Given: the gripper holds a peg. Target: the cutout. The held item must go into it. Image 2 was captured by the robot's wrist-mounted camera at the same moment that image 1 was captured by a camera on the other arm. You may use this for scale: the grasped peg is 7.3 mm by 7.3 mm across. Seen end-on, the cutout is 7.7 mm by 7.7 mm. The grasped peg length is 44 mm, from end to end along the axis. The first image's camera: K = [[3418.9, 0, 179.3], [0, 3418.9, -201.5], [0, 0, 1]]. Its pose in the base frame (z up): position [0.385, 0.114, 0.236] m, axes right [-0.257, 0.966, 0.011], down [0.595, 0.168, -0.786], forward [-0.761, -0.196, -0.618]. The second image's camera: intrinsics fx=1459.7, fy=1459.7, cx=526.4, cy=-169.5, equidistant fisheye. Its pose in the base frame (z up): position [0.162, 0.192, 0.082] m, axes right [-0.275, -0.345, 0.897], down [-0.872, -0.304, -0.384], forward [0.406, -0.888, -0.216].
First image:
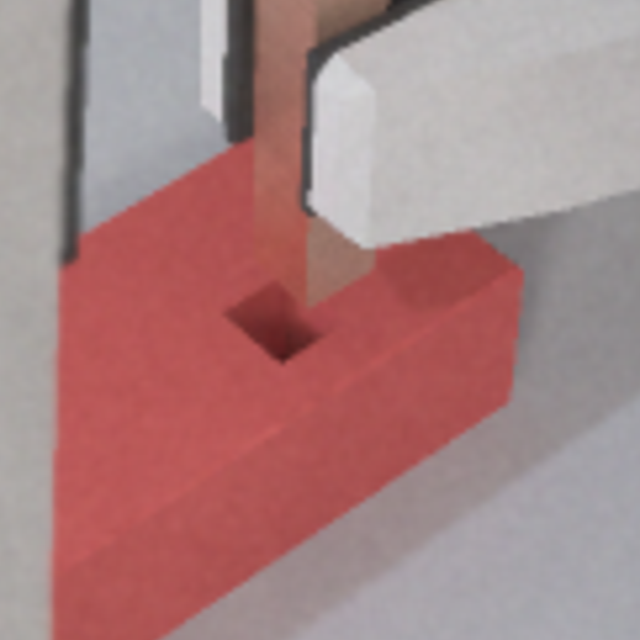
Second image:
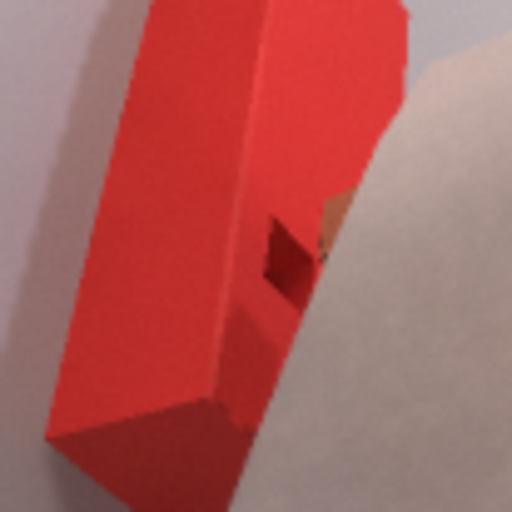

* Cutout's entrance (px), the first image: (284, 317)
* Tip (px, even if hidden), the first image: (313, 265)
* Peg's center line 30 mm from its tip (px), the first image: (320, 25)
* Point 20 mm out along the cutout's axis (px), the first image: (291, 149)
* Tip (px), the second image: (339, 256)
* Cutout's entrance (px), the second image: (290, 268)
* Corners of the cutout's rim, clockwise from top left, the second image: (272, 213), (315, 261), (310, 324), (264, 276)
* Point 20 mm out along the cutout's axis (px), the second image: (485, 203)
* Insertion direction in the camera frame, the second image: [-0.90, 0.38, 0.22]
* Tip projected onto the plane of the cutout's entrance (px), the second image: (281, 275)
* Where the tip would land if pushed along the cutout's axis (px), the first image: (310, 316)
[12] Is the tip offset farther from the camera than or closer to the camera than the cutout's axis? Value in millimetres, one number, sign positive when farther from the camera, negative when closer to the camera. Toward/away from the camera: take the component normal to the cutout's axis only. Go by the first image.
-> 0
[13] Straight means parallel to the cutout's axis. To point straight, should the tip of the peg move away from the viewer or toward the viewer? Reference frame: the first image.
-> toward
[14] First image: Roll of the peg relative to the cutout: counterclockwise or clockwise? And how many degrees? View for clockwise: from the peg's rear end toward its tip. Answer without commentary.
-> Clockwise, 4°
